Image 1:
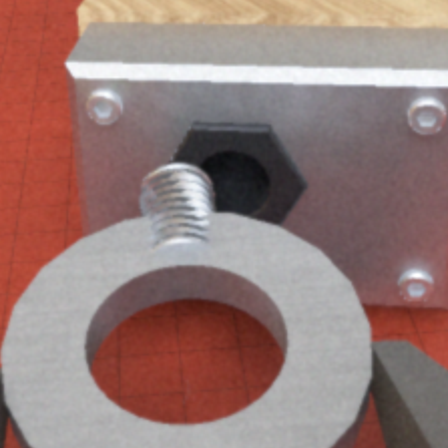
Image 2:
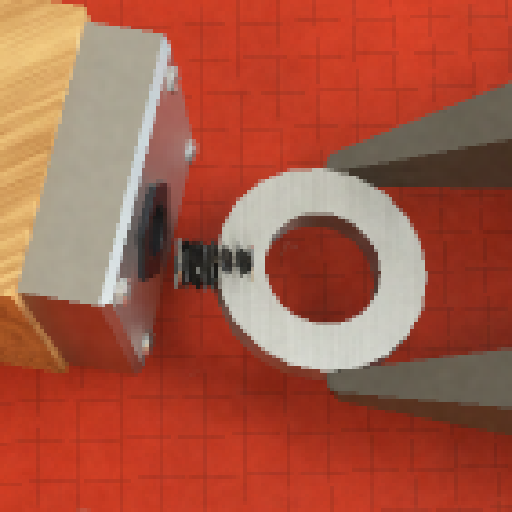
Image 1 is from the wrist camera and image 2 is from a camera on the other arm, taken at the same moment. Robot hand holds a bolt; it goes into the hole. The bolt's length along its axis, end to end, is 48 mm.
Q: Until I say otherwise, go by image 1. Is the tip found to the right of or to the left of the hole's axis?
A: left
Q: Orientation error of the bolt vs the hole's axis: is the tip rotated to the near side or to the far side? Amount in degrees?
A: 9° to the near side
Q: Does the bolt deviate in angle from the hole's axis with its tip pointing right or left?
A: left
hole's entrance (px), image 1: [232, 186]
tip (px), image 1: [176, 189]
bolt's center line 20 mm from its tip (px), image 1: [183, 303]
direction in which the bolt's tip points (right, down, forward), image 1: [-0.06, -0.63, 0.78]
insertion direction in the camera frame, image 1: [0.14, -0.45, 0.88]
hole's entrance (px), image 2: [157, 231]
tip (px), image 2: [176, 263]
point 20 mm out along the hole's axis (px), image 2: [258, 248]
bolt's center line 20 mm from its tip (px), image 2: [280, 271]
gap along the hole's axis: 5.5 mm
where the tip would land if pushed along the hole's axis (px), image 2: [147, 258]
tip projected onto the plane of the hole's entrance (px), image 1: [182, 169]
